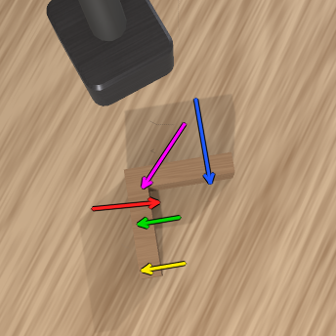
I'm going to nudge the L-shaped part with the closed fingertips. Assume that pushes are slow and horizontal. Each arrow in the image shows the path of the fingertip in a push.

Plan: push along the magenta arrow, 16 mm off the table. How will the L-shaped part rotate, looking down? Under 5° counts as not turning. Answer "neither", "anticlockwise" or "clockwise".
anticlockwise
